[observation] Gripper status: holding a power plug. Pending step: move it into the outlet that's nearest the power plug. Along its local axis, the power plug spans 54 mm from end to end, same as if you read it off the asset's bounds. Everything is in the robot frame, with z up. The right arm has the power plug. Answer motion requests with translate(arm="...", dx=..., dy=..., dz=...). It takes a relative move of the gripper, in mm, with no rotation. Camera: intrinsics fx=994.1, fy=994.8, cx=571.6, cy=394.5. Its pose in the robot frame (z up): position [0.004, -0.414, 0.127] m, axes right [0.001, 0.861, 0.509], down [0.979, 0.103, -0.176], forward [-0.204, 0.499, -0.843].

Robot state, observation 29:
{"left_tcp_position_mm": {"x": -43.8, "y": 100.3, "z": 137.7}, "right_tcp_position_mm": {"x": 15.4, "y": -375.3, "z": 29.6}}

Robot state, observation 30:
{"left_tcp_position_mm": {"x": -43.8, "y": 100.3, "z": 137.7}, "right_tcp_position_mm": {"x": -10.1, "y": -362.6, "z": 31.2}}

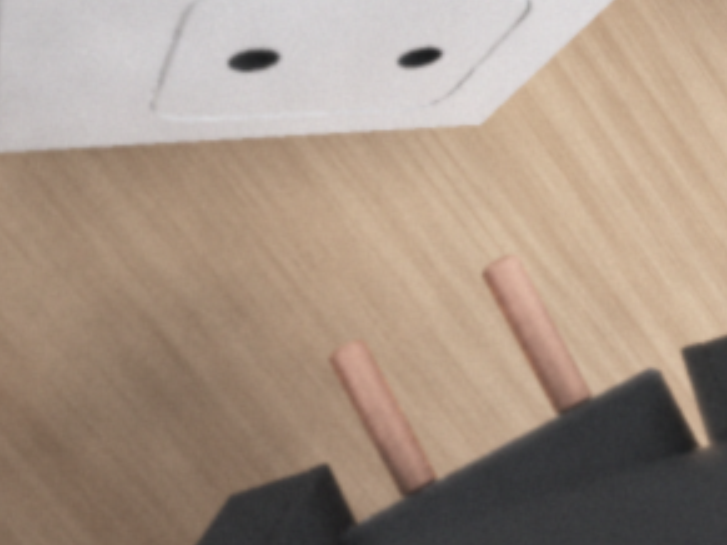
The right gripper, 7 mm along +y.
translate(arm="right", dx=0.0, dy=7.0, dz=0.0)

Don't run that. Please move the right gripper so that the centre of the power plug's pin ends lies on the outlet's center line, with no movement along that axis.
translate(arm="right", dx=0.3, dy=-1.0, dz=-1.5)
